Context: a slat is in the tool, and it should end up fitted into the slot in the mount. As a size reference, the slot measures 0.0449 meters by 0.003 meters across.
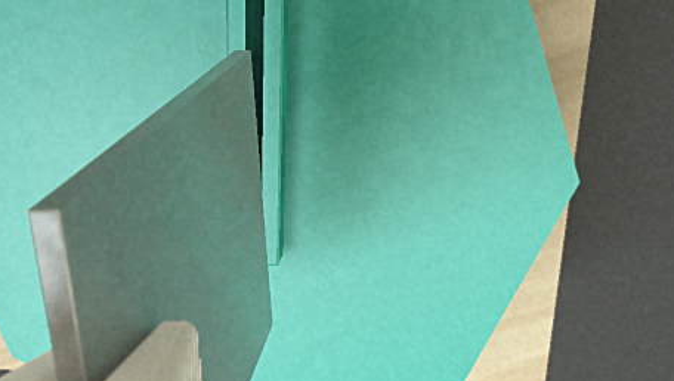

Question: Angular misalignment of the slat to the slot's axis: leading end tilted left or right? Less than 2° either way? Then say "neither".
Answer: neither
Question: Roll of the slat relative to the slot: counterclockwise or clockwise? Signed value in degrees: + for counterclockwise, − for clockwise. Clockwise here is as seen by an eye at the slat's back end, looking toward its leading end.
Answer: 5
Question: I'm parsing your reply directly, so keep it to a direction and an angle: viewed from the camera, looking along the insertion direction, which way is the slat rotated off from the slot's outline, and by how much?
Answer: counterclockwise 5°
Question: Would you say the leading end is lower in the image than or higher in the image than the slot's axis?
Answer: lower
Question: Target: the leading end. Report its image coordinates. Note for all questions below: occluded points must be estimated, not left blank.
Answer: (255, 194)
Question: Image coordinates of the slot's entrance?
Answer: (253, 120)
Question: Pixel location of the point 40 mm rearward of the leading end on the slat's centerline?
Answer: (201, 280)
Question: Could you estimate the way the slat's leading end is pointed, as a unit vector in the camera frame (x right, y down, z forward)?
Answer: [0.00, -0.40, 0.92]
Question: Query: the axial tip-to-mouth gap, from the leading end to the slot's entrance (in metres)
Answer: 0.0138 m
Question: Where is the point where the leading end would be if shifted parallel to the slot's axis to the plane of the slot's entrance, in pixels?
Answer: (268, 172)
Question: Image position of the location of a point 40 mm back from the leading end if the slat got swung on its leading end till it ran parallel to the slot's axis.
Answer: (201, 280)
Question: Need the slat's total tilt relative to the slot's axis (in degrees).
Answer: 0°
